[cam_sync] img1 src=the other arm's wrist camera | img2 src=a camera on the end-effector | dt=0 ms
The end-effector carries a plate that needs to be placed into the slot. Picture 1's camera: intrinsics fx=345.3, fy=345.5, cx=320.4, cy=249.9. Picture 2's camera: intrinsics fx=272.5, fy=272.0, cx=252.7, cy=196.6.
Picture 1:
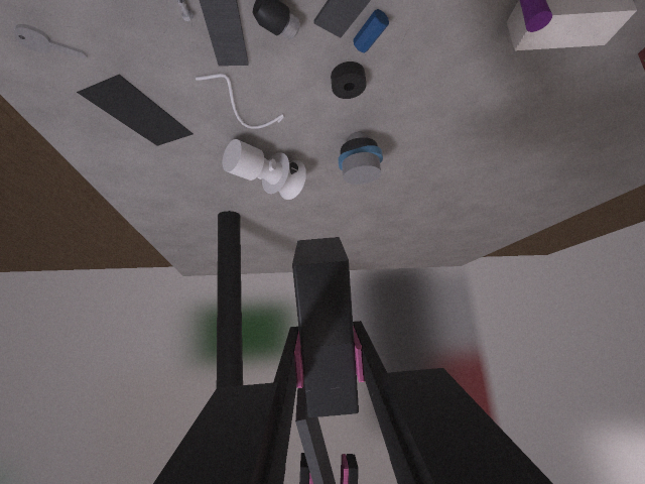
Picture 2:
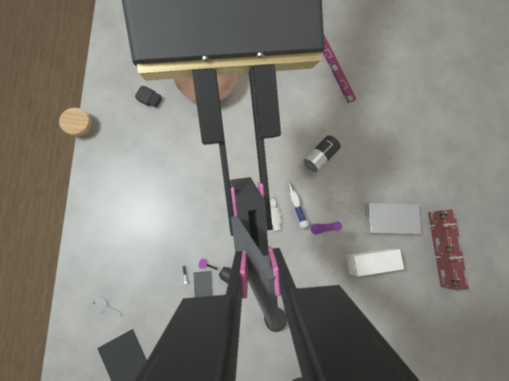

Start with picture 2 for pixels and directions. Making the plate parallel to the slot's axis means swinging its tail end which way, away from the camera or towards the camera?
towards
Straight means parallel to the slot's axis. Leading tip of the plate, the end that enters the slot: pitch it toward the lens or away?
Away
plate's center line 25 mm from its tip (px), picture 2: (247,255)
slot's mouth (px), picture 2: (253,230)
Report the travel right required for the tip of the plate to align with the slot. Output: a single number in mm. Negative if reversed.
+12.1
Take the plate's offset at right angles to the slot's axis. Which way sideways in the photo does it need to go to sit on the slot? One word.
right
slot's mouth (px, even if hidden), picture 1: (330,380)
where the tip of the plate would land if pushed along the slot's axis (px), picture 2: (235,232)
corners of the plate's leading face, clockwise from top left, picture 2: (230,216), (236,215), (241,253), (235,255)
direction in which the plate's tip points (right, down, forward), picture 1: [-0.22, -0.95, -0.23]
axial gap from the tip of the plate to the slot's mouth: 5.4 mm
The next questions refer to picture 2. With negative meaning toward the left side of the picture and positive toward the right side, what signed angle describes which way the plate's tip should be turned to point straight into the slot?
+8°
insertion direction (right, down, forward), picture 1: [-0.08, -0.97, -0.22]
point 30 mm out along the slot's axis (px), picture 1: (335,443)
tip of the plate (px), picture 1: (301,396)
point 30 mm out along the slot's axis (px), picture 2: (262,253)
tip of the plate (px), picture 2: (236,235)
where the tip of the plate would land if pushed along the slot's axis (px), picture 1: (300,384)
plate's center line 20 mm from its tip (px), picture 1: (312,436)
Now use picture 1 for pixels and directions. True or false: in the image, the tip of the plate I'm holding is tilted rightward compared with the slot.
False
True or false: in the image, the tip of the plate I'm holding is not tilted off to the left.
False
